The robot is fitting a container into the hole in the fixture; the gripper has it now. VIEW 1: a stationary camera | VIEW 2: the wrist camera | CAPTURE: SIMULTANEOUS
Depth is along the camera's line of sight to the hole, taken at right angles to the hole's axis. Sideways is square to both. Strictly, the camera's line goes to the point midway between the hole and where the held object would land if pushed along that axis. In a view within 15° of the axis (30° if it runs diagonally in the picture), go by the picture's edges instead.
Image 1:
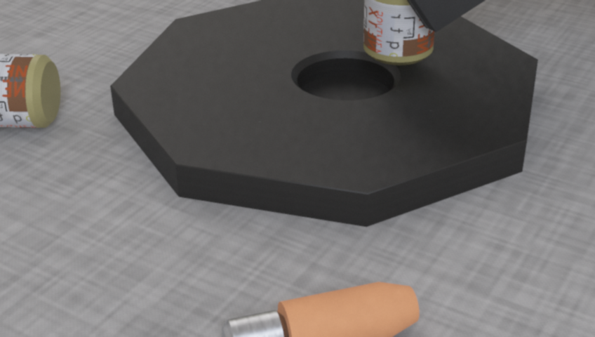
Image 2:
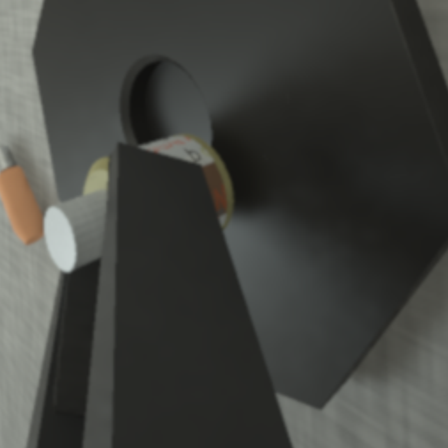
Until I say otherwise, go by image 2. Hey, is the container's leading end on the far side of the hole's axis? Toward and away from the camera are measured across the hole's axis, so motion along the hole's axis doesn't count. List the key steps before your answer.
Image 2: leading end at [199, 181], hole at [160, 121]
Image 1: leading end at [398, 52], hole at [345, 74]
Let g be the gap along the axis, d the offset away from image 2's camera, and s the offset downward in image 2
s ≈ 17.0 mm
In image 2 it looks -5.0 mm out along the axis: 0.76 g + 0.65 d - 0.05 s = -5.0
In image 1 it looks 7.7 mm out along the axis: 0.89 g - 0.45 d - 0.03 s = 7.7
Solving: g = 3.8 mm, d = -10.8 mm
So: no
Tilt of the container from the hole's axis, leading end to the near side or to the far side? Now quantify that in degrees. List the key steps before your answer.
If it were straight, the container would be seen about 47° from end-on
It's seen about 48° from end-on
Its tail end leans 48 - 47 = 1° to the far side, so its leading end points to the near side
So: near side, 1°
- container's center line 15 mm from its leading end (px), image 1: [399, 10]
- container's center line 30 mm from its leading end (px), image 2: [98, 222]
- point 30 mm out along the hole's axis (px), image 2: [68, 147]
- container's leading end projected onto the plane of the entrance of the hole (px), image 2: [210, 177]
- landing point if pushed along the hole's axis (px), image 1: [397, 62]
